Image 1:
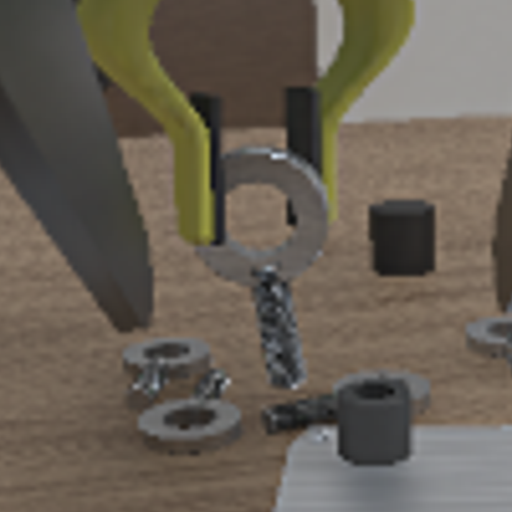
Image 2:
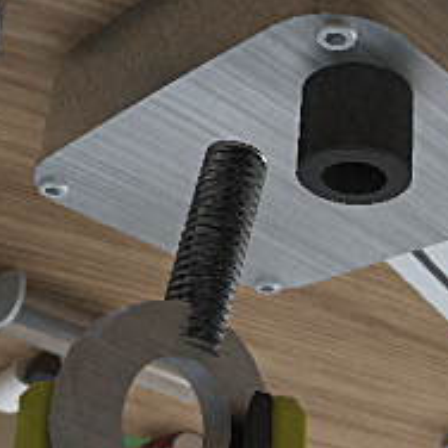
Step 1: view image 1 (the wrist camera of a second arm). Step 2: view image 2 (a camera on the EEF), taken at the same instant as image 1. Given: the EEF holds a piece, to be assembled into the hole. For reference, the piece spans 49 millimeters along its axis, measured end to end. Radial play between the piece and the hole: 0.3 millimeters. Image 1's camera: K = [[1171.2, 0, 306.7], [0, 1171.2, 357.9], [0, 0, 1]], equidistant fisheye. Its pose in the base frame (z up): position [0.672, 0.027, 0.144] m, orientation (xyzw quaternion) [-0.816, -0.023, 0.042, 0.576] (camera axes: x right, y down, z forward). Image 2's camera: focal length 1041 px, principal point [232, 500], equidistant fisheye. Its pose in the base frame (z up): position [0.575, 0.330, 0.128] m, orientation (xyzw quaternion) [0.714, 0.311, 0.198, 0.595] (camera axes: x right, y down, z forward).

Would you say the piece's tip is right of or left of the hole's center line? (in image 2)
left

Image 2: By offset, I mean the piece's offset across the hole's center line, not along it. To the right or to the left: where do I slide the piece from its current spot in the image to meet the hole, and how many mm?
To the right, 15 mm

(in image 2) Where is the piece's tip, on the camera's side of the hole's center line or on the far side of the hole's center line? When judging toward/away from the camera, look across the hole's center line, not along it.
camera's side

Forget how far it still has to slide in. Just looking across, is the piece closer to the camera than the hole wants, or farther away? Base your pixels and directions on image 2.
closer
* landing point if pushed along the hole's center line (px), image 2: [240, 130]
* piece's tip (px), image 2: [237, 156]
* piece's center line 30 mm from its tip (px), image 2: [176, 384]
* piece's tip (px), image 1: [287, 381]
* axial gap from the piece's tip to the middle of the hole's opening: 4 mm
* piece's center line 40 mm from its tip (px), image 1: [253, 191]

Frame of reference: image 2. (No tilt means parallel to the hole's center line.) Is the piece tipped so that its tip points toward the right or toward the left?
Its tip points toward the right.

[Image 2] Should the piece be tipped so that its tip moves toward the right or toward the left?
Its tip should move toward the left.
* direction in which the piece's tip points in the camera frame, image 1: [0.15, 0.90, 0.41]
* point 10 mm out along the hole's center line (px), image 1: [372, 345]
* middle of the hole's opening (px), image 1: [373, 391]
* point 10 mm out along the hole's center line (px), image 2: [350, 246]
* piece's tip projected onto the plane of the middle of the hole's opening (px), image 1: [288, 398]
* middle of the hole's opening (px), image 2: [353, 178]
